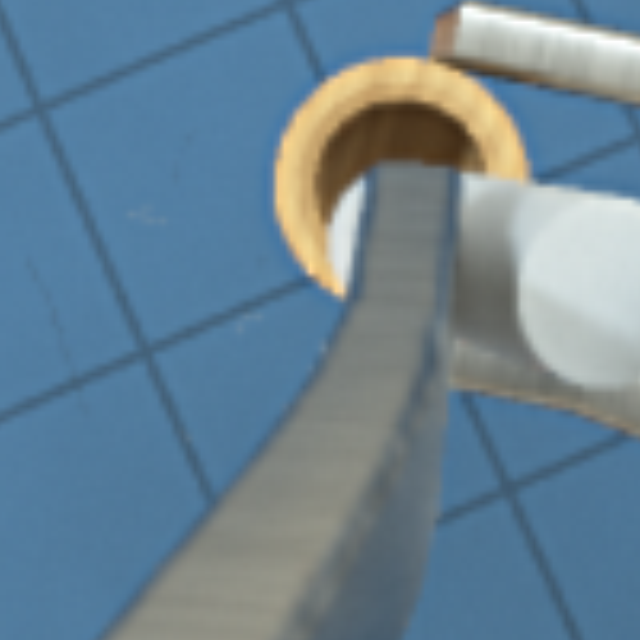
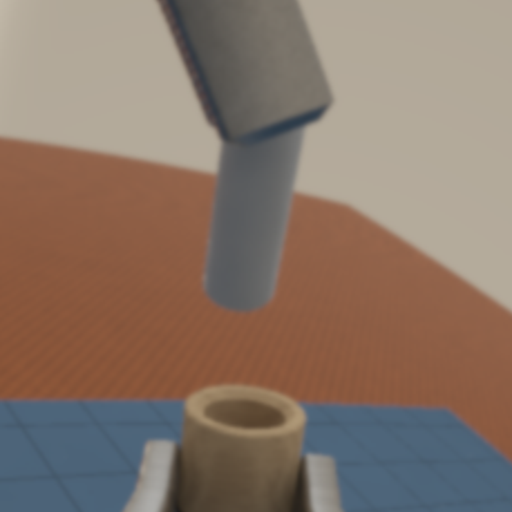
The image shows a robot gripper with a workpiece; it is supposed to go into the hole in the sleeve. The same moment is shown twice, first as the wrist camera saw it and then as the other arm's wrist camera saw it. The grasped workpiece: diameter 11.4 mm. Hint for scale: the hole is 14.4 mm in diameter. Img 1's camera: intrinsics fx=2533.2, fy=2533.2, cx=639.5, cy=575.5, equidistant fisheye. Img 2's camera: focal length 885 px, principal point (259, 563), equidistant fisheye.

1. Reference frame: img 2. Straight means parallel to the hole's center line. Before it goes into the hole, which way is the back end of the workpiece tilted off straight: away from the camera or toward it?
The back end is tilted 20° toward the camera.

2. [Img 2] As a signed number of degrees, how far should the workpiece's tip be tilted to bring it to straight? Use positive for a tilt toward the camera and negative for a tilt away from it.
+20°

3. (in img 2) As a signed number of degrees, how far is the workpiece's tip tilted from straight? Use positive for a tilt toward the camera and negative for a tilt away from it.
-20°

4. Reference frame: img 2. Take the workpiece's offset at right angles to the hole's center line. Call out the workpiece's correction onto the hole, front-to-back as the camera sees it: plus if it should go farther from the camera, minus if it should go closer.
+1.5 mm

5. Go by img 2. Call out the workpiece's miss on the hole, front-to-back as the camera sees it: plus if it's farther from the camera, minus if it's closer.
-1.5 mm

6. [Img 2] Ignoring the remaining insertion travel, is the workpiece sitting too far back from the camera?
No.

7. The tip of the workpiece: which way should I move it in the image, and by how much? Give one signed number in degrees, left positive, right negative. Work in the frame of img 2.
-2°

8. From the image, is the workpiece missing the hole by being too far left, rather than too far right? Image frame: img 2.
Yes
